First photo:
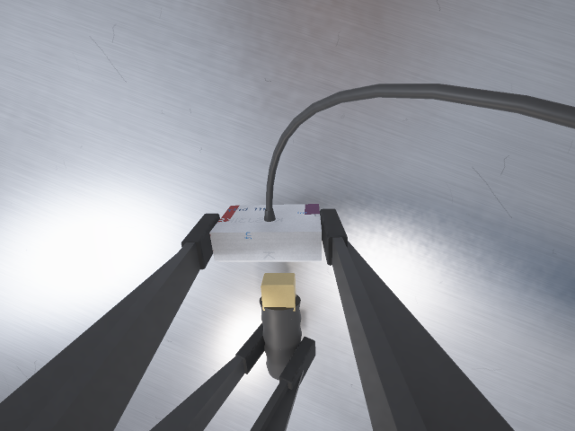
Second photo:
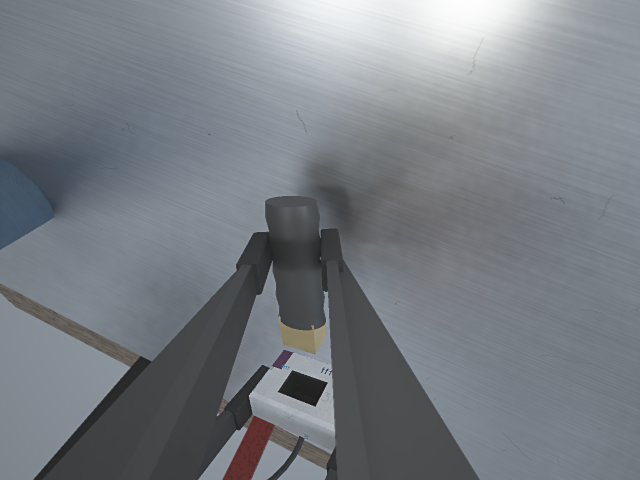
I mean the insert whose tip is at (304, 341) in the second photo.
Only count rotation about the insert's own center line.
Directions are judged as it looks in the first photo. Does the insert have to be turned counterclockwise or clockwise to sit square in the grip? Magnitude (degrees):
25 deg clockwise
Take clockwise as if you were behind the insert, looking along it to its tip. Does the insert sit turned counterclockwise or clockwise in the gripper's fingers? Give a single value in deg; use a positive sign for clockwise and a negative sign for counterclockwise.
25
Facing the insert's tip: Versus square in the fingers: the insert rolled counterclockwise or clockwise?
counterclockwise
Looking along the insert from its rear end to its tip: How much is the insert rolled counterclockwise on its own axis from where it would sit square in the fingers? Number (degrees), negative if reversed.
-25
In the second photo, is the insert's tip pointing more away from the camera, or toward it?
away
